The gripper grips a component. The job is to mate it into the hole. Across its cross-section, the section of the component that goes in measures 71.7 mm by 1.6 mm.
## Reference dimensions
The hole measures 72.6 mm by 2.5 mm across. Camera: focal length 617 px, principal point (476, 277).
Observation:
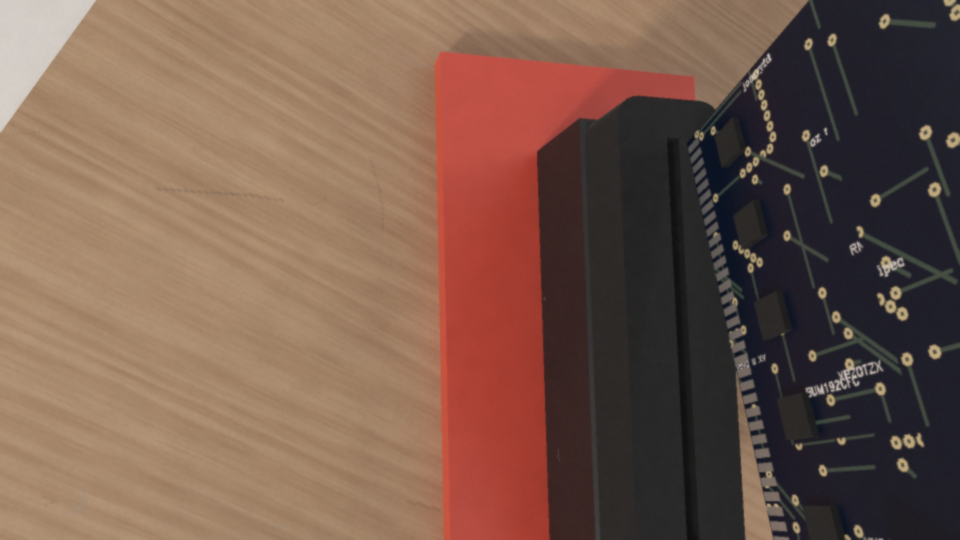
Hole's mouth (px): (682, 336)
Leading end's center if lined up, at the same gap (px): (727, 337)
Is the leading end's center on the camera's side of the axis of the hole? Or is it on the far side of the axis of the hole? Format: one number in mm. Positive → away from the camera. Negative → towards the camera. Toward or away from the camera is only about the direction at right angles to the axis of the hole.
1.1
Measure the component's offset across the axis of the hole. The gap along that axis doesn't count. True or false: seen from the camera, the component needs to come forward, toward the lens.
True
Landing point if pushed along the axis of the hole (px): (688, 337)
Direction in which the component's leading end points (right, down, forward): [-0.14, 0.34, 0.93]
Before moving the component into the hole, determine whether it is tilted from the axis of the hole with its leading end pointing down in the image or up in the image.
Down
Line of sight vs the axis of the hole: 34 degrees
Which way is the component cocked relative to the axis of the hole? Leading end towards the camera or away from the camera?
Away
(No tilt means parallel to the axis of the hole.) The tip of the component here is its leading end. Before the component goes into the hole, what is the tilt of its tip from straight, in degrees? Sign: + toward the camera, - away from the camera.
-7°
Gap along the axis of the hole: 12.1 mm
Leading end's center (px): (733, 338)
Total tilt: 16 degrees
